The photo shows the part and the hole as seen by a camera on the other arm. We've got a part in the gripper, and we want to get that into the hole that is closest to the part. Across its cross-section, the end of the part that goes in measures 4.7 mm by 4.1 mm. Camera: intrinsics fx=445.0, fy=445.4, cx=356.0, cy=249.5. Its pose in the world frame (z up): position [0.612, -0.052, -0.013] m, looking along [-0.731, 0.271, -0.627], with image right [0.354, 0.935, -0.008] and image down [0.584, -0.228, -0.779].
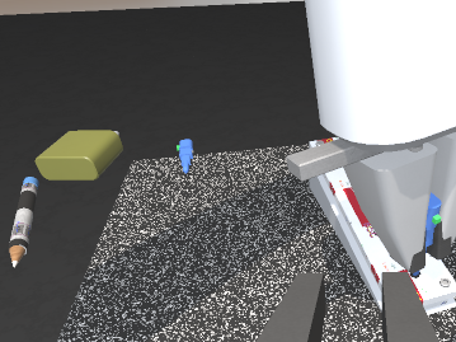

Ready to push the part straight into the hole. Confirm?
Not yet. Twist the part 13 deg clockwise, as seen from its rear end. Then guide it straight in.
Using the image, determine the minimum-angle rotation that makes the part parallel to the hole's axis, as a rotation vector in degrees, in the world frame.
[-2, 0, 0]
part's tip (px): (414, 274)
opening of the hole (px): (414, 274)
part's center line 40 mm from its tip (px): (426, 214)
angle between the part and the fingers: 13 deg
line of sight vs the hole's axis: 40 deg
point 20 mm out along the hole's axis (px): (421, 246)
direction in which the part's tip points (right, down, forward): [-0.02, 0.66, 0.75]
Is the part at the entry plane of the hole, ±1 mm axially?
yes
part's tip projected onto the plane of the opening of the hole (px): (414, 274)
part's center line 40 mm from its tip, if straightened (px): (429, 213)
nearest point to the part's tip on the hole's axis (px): (414, 274)
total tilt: 2 deg
